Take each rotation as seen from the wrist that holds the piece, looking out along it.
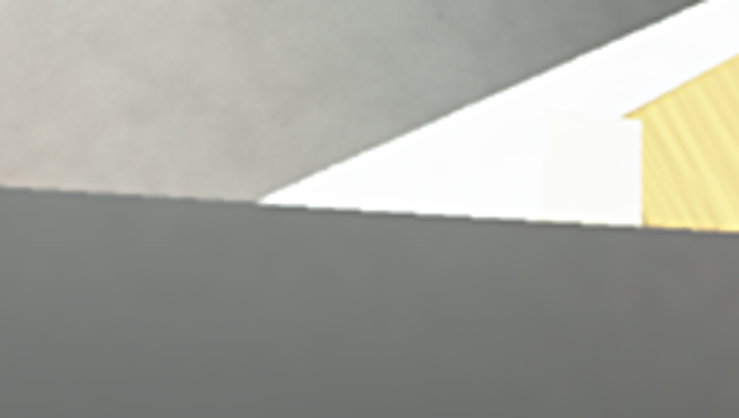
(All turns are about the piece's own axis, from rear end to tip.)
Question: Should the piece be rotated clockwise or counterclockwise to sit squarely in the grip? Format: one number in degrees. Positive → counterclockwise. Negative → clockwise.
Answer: 4
